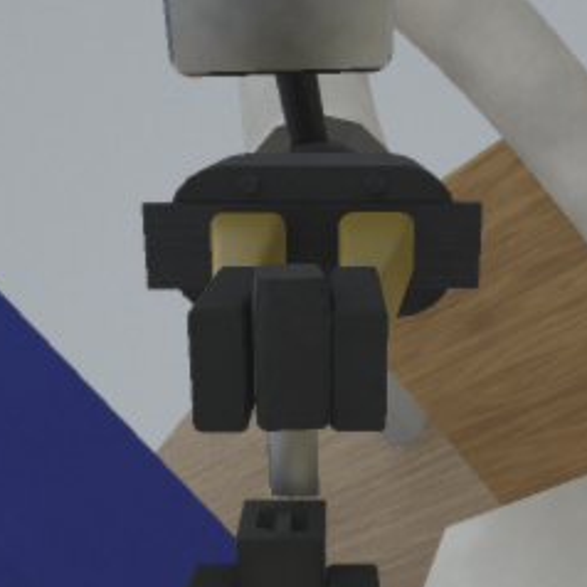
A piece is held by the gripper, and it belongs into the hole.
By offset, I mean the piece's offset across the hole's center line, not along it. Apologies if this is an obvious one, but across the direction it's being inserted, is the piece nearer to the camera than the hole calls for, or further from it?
further

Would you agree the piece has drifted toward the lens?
No

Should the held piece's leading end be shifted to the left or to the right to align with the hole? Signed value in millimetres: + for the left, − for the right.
1.7
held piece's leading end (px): (293, 487)
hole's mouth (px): (282, 518)
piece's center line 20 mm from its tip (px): (290, 365)
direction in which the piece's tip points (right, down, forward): [0.00, 0.95, 0.32]
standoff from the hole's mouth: 2.1 mm
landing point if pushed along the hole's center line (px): (293, 499)
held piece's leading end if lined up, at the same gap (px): (282, 505)
